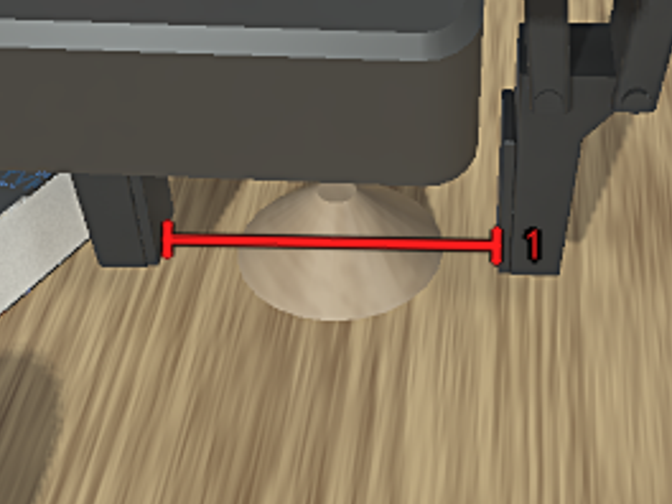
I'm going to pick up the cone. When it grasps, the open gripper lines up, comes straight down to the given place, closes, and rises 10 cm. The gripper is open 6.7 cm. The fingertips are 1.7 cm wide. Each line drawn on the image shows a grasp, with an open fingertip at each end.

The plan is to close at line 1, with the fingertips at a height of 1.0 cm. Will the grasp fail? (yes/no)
yes
